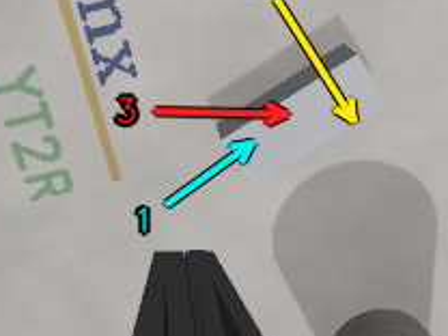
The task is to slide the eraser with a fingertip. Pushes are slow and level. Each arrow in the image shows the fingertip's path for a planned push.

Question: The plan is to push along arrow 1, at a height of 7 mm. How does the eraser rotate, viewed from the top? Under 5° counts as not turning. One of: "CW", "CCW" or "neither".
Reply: neither
